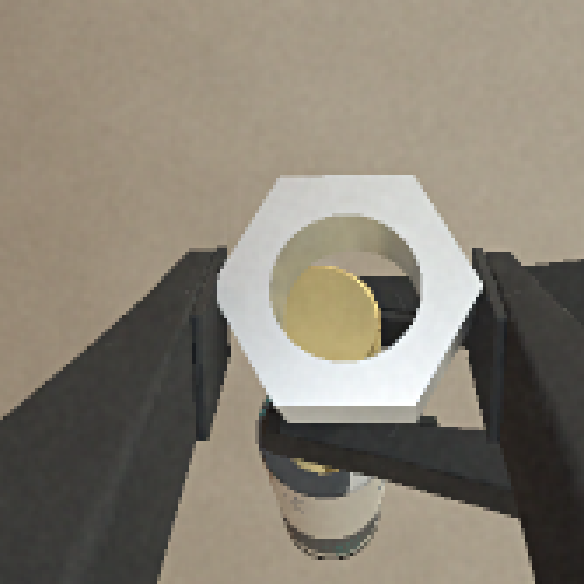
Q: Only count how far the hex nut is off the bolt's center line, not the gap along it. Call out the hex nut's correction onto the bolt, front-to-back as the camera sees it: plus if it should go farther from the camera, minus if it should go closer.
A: +1 mm
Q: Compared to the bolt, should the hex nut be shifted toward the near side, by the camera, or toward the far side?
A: Toward the far side, 1 mm.
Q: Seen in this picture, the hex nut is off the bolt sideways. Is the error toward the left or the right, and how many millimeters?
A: Toward the right, 4 mm
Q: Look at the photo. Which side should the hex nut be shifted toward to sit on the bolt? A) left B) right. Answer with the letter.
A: A
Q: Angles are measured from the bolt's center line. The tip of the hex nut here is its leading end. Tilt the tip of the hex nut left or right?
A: Left
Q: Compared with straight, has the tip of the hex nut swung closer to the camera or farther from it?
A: farther
